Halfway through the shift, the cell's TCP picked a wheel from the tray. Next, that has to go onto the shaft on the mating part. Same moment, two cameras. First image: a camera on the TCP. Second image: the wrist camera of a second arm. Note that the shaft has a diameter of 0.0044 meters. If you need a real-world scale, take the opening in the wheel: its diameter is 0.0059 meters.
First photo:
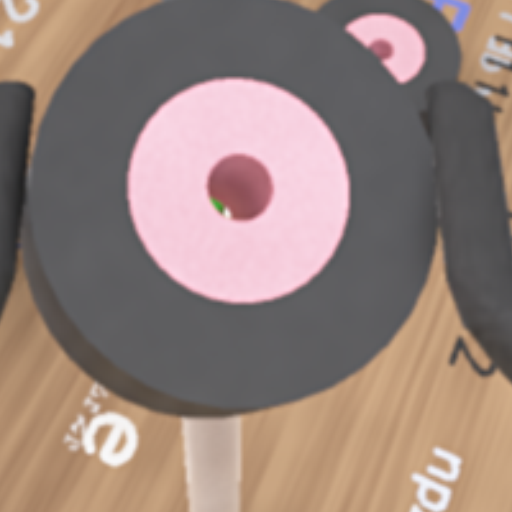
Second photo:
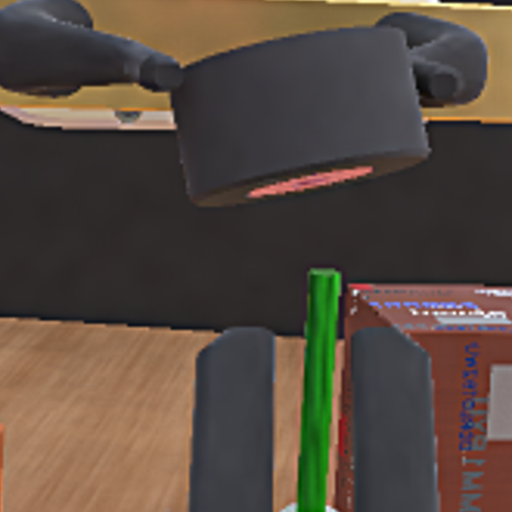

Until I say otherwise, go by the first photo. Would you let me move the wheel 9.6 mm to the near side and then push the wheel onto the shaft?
Not yet. That move goes the wrong way. Swing the wheel's rear end 10.1 deg left and 17.1 deg to the far side, pivoting on its leading end. Move the wheel 9.6 mm to the far side. Then slide it straight on.
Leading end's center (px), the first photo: [203, 226]
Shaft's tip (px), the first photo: [204, 196]
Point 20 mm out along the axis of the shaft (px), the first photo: [201, 97]
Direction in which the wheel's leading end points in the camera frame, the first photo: [-0.19, 0.38, 0.91]
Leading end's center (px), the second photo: [311, 181]
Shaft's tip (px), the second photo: [324, 272]
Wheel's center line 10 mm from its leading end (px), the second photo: [297, 116]
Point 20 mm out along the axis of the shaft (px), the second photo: [333, 132]
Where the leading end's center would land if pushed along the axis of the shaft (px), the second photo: [306, 258]
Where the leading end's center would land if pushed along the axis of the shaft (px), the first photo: [205, 277]
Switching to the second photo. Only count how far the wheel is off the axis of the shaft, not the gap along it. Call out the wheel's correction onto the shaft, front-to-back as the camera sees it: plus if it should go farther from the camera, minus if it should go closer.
-9.2 mm
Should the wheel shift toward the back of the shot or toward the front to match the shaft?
Toward the front
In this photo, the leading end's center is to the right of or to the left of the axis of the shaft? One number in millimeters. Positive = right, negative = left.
-2.7
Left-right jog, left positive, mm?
-2.7 mm
